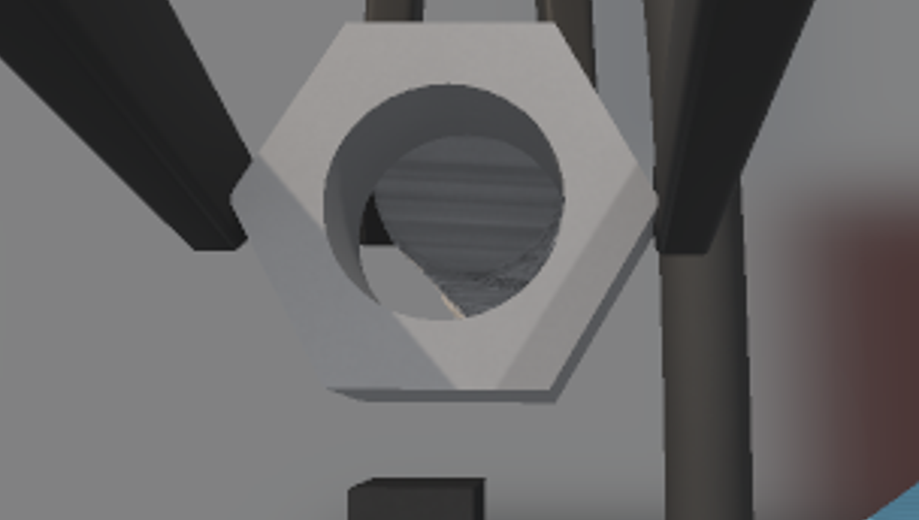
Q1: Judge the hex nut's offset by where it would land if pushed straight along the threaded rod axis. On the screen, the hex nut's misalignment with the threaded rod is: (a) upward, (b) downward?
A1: (b) downward
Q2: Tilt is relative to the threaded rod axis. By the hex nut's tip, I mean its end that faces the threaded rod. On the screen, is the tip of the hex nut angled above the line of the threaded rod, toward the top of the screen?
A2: No
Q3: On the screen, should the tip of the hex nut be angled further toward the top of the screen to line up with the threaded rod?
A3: Yes
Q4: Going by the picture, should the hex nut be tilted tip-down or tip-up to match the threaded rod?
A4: tip-up
